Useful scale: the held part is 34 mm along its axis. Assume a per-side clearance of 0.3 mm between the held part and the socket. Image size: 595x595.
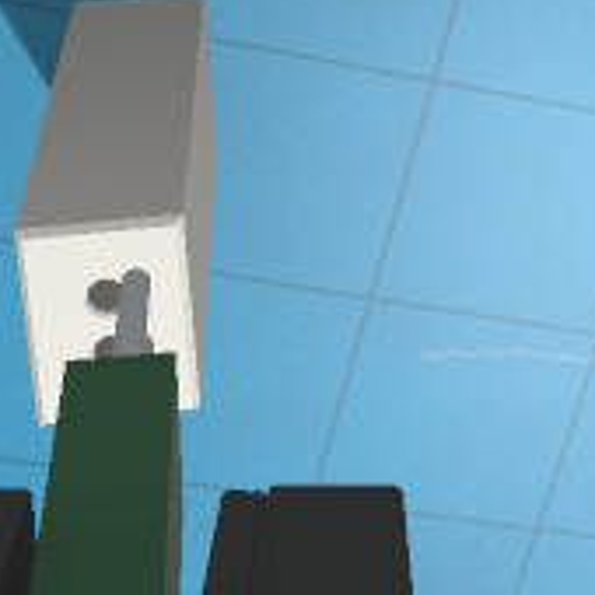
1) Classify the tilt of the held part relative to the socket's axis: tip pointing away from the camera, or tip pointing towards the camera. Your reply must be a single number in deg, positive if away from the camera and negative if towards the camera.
+1
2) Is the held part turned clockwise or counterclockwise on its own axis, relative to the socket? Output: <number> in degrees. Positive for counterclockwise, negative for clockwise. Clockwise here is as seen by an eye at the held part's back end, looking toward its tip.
-2
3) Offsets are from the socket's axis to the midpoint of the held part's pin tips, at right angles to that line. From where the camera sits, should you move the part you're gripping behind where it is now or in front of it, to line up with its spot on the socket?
Behind
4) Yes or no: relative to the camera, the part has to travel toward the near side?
No
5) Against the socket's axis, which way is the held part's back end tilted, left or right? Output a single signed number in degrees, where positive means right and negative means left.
+1
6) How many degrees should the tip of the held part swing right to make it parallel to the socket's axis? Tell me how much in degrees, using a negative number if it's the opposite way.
+1
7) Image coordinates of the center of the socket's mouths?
[108, 325]
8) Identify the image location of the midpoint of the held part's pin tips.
[137, 313]
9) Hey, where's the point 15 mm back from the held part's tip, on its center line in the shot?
[116, 543]
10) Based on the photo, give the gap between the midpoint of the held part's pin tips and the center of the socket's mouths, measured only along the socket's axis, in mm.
8.3 mm
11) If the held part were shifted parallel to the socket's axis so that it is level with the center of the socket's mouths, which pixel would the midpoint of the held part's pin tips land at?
[150, 215]
